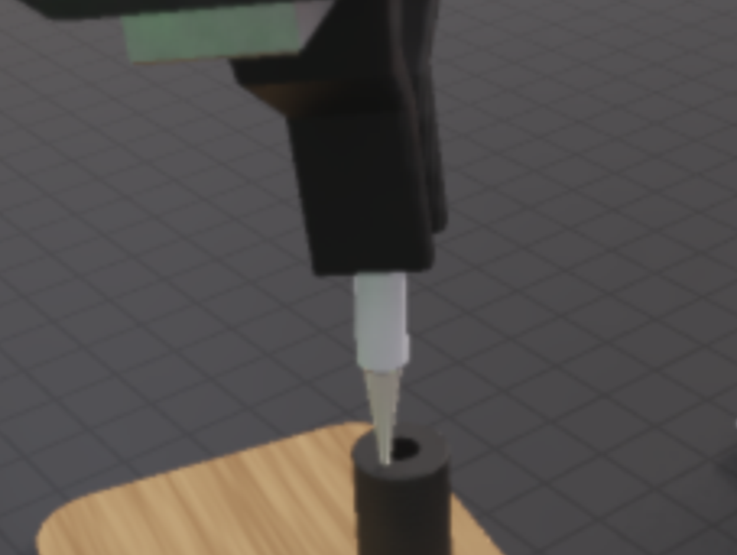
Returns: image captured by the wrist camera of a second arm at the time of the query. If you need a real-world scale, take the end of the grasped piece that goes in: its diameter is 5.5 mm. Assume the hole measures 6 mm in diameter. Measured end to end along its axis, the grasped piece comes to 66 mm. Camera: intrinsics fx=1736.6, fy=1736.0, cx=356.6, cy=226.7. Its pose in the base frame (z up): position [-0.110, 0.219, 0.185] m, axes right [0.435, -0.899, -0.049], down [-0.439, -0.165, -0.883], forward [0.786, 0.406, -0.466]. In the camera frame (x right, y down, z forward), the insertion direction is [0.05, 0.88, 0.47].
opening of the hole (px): [400, 448]
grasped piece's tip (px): [385, 463]
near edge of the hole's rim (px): [400, 460]
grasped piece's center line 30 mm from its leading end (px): [379, 279]
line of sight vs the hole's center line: 55°
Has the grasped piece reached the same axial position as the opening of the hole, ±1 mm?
yes
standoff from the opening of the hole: 0.2 mm
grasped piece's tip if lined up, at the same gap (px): [400, 447]
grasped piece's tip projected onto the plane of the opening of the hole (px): [385, 464]
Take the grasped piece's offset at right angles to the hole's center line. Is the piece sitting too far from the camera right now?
No
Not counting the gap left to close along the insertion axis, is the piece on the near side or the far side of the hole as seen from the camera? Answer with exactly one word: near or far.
near
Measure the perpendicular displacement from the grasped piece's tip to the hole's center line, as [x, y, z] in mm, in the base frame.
[4.5, -0.4, 0.0]
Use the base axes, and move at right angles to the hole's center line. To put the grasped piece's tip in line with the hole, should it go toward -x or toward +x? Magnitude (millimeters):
+x, 4.5 mm
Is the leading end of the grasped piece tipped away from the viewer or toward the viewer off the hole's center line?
toward
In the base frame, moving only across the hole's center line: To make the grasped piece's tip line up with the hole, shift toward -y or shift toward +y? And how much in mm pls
-y, 0.4 mm
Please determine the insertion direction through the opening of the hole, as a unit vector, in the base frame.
[0.00, 0.00, -1.00]
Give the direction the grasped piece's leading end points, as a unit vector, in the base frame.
[-0.08, -0.02, -1.00]
